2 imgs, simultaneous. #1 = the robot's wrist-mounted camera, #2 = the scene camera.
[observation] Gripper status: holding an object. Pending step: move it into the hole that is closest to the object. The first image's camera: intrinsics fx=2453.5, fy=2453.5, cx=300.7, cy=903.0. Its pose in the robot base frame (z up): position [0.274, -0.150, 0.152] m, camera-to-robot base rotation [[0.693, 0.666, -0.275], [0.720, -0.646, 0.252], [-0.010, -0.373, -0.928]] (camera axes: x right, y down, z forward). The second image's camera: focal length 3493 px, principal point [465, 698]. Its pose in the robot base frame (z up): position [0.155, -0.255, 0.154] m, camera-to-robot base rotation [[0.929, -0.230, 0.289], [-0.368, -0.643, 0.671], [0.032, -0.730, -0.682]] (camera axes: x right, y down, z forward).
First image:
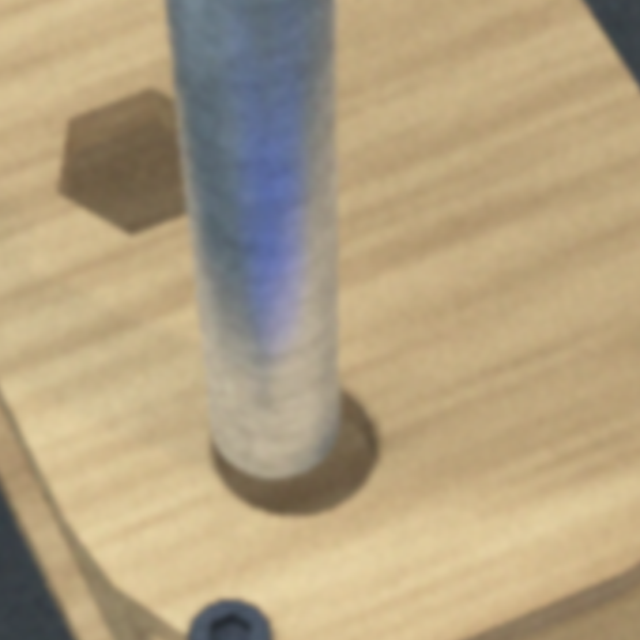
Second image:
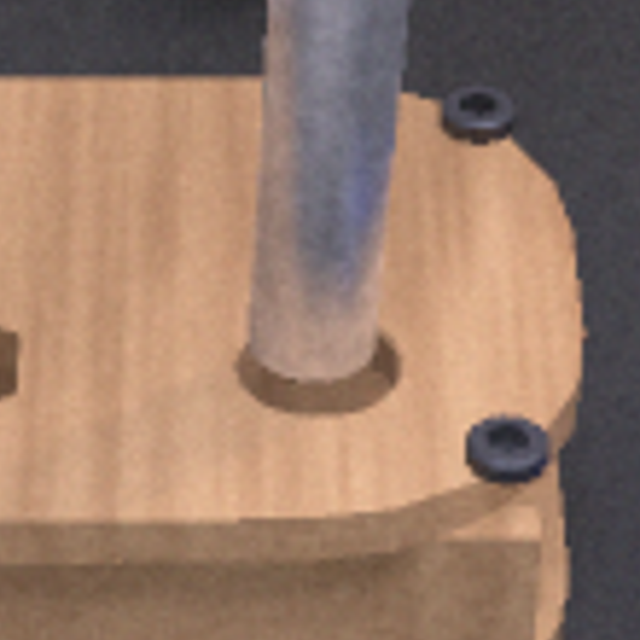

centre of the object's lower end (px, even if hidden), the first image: [275, 426]
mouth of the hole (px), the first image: [294, 442]
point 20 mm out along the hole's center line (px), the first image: [290, 238]
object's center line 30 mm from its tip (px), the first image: [257, 126]
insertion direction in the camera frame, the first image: [0.01, 0.37, 0.93]
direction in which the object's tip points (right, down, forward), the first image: [0.02, 0.30, 0.95]
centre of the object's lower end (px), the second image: [310, 349]
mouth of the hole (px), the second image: [318, 362]
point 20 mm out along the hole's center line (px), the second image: [319, 85]
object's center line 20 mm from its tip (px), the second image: [332, 77]
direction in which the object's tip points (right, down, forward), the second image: [-0.09, 0.70, 0.71]
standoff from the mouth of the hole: 0.0018 m
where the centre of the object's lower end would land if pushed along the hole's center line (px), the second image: [310, 373]
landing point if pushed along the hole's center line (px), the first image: [276, 442]

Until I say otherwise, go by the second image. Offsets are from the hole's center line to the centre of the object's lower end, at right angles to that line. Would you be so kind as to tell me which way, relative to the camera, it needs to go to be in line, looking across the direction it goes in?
Away from the camera

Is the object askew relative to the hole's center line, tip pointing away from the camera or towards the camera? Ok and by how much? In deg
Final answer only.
away, 2.2°

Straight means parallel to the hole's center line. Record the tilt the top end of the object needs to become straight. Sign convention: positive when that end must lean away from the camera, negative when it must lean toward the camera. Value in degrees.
2.2°

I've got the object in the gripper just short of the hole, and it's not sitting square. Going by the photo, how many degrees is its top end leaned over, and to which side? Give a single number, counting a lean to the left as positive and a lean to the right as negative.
-3.6°

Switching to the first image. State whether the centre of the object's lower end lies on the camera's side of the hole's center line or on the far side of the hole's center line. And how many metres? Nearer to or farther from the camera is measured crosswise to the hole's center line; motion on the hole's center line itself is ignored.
far side, 0.0001 m
